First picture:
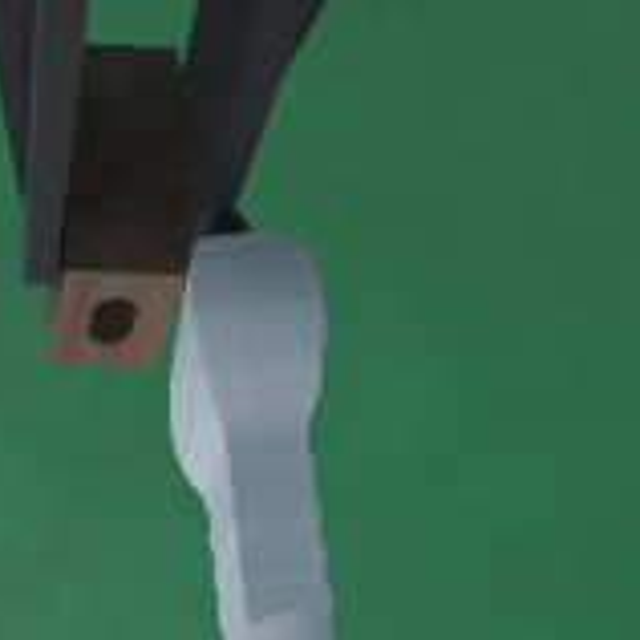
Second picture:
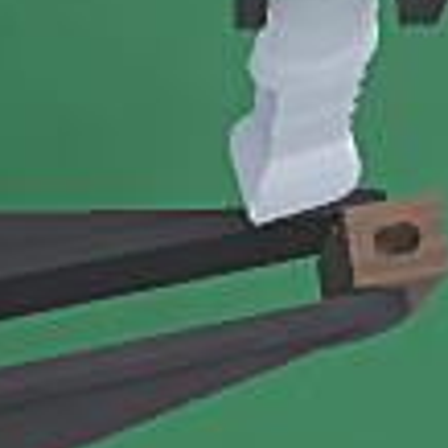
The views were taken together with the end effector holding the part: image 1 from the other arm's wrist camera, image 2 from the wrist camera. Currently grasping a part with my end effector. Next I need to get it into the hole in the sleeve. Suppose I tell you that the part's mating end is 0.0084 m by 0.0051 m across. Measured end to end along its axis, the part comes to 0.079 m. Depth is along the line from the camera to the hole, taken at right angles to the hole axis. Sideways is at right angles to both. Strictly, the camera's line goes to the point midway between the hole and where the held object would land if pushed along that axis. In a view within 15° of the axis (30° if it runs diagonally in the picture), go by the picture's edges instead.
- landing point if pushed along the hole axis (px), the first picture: (224, 209)
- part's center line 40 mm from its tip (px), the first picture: (268, 576)
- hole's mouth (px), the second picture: (397, 239)
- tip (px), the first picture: (224, 226)
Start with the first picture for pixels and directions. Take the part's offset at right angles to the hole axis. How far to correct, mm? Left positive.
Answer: 12.8 mm
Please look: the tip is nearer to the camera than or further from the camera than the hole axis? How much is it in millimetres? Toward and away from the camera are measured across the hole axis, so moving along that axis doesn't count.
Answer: nearer, 16.5 mm
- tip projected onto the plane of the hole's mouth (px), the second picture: (284, 208)
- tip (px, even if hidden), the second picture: (285, 203)
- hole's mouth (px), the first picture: (112, 321)
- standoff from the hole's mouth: 2.0 mm
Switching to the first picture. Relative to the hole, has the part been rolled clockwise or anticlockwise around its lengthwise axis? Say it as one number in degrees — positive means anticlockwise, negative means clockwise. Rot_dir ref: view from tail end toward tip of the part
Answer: +6
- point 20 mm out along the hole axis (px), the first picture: (115, 477)
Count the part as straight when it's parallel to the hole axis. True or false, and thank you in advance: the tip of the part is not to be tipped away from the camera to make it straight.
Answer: True
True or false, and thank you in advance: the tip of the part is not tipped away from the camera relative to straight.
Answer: False
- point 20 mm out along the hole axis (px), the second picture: (426, 196)
